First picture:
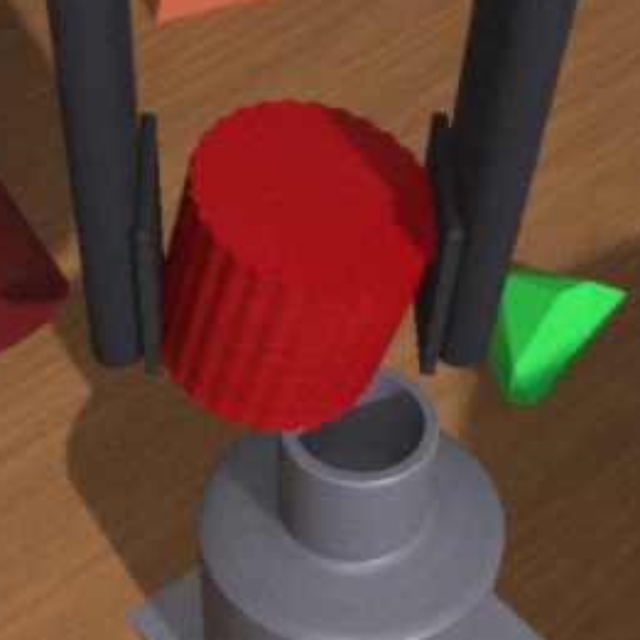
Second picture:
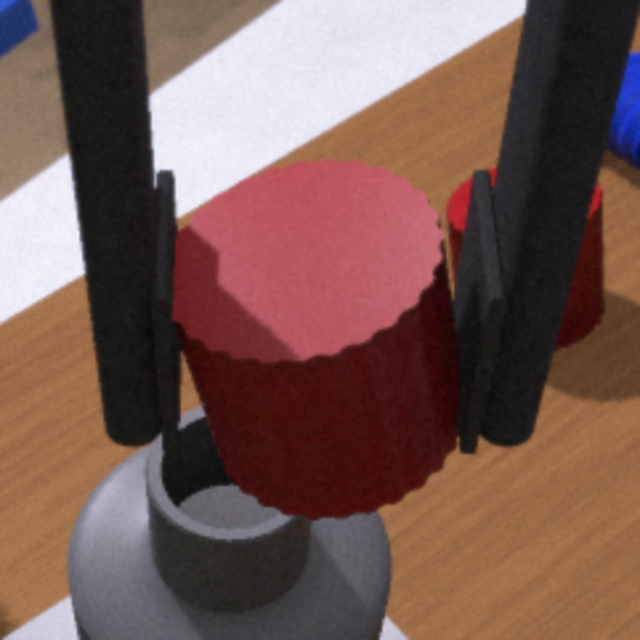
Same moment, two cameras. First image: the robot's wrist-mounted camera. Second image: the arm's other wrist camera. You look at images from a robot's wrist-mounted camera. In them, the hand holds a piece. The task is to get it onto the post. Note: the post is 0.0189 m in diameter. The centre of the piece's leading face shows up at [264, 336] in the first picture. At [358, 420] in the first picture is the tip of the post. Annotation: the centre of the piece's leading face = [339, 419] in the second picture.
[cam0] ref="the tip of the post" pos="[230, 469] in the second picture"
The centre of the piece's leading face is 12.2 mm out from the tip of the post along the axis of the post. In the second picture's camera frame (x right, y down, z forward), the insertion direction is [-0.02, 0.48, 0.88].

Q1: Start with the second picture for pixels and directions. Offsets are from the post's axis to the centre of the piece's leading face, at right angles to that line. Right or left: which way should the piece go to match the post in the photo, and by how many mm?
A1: Left, 11.1 mm

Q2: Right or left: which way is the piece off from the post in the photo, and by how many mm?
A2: Right, 11.1 mm

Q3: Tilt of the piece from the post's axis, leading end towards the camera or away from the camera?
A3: Towards

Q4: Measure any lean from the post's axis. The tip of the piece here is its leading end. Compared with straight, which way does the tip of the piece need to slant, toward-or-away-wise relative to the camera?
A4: Away from the camera

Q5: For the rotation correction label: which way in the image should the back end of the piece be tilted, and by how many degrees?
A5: Right, 13°

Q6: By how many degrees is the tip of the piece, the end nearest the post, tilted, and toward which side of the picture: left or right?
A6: 13° to the right

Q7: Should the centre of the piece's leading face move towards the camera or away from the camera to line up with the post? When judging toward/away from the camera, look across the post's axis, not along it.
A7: Away

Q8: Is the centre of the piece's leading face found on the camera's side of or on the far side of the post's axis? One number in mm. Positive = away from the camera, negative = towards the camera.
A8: -1.3
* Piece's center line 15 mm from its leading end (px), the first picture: [298, 245]
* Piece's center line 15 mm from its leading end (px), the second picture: [314, 314]
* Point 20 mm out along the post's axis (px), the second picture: [232, 353]
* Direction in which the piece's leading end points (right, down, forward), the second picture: [0.21, 0.55, 0.81]
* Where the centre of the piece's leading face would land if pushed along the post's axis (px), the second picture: [331, 486]
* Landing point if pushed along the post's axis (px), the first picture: [264, 408]
